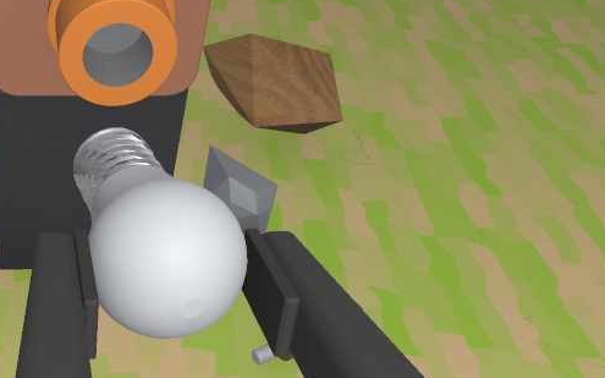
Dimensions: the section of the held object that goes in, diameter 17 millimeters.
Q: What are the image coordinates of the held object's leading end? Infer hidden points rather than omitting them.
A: (110, 161)
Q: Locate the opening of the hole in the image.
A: (117, 56)
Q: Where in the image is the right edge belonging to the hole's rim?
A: (152, 48)
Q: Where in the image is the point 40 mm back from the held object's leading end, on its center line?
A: (174, 276)
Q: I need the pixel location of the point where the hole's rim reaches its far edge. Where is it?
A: (122, 86)
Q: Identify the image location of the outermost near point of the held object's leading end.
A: (103, 130)
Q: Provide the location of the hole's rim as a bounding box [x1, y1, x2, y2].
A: [82, 23, 153, 86]
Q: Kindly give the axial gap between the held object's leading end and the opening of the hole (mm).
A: 39.7 mm
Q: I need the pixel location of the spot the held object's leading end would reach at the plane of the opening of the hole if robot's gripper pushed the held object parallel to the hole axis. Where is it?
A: (95, 64)
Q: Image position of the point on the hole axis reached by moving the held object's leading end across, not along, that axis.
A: (136, 152)
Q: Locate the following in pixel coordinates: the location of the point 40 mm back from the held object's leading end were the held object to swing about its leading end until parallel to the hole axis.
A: (131, 304)
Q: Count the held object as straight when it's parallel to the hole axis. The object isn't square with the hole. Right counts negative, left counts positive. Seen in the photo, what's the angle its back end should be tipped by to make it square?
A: 11°
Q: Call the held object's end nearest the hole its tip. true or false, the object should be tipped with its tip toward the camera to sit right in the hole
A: true
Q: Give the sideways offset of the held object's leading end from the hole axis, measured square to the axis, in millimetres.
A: 5.8 mm
